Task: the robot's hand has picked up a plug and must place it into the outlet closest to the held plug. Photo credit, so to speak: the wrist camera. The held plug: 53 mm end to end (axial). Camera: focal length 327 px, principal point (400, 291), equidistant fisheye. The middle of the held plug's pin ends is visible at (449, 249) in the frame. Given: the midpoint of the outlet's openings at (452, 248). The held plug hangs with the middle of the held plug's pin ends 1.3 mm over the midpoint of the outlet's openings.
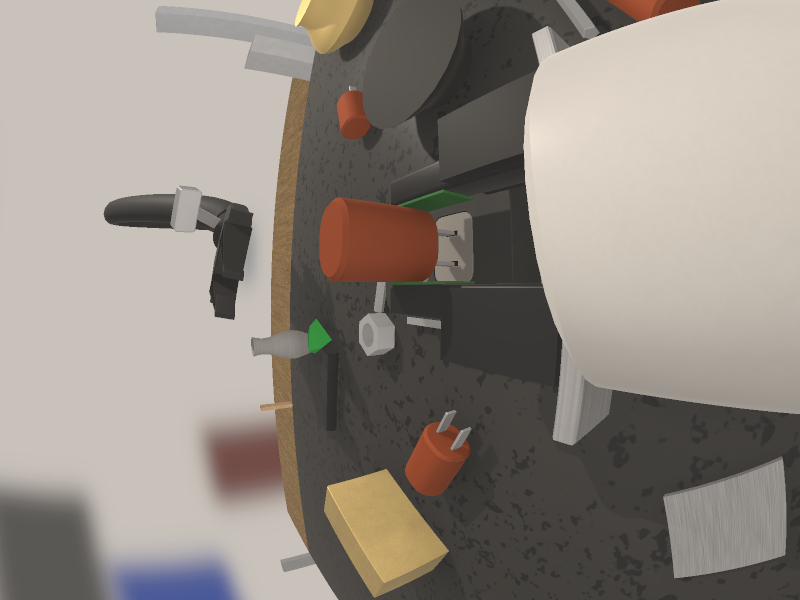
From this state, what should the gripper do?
It's lined up and straight, so push it straight in.
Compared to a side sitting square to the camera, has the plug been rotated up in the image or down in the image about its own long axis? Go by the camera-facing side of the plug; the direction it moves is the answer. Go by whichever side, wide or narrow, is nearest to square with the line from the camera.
up
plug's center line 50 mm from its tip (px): (338, 239)
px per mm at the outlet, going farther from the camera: 1.6
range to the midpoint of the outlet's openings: 13.8 cm
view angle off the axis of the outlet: 47°
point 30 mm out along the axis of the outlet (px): (391, 242)
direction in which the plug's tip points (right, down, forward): [0.83, -0.01, 0.56]
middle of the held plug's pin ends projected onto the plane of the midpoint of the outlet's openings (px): (452, 249)
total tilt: 0°
